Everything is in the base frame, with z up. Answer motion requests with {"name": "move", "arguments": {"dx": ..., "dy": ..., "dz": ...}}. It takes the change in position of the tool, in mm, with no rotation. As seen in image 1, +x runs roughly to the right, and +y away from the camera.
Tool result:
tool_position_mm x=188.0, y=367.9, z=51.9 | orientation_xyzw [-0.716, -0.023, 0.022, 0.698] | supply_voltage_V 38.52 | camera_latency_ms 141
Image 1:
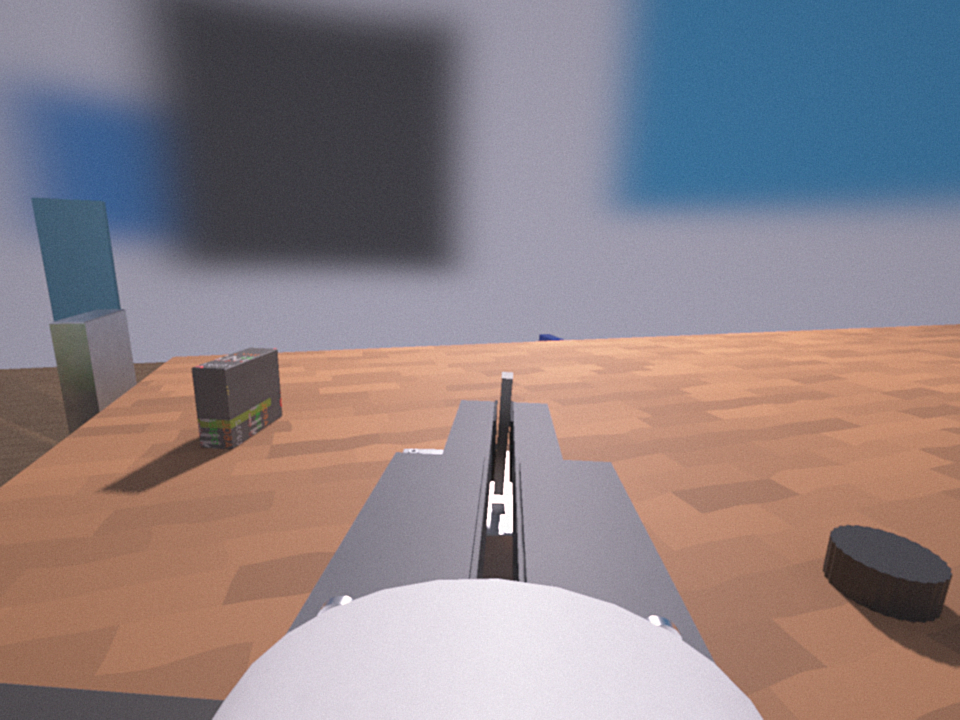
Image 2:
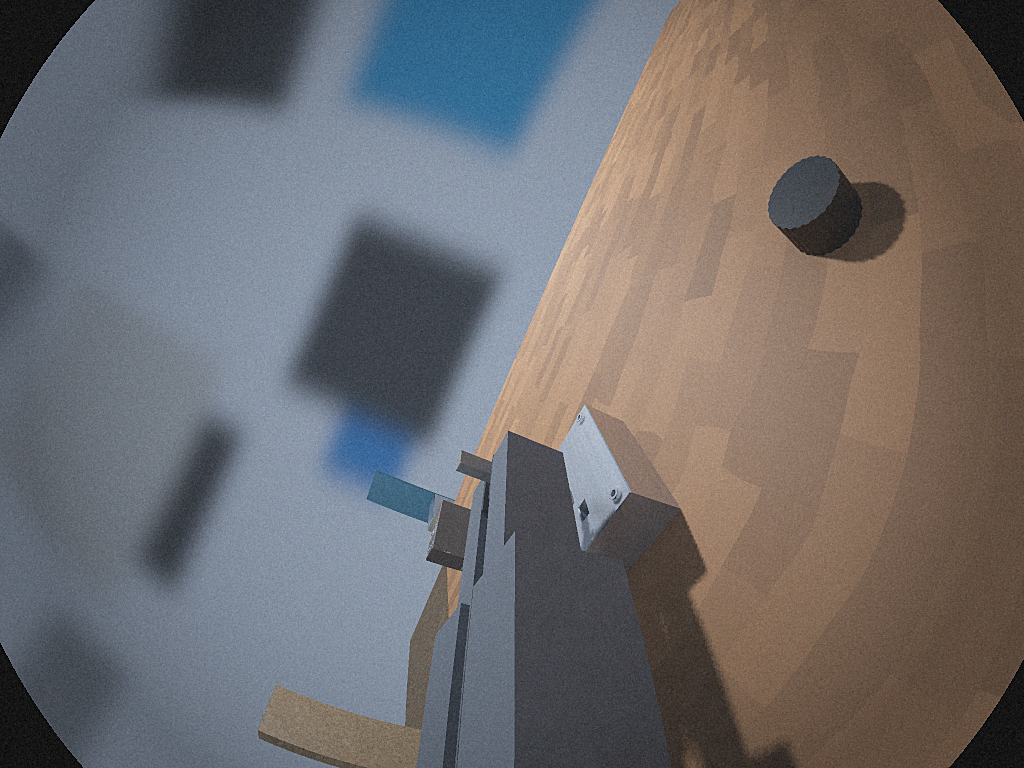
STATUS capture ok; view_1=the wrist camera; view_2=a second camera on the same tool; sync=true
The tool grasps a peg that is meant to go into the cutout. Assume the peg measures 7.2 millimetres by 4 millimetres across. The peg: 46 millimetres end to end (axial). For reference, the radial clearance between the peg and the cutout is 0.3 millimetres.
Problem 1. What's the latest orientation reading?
[-0.716, -0.023, 0.022, 0.698]
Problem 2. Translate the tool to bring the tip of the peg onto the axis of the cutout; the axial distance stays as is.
{"name": "move", "arguments": {"dx": 0.5, "dy": -4.1, "dz": 0.0}}
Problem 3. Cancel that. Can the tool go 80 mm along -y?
{"name": "move", "arguments": {"dx": 0.0, "dy": -80.0, "dz": 0.0}}
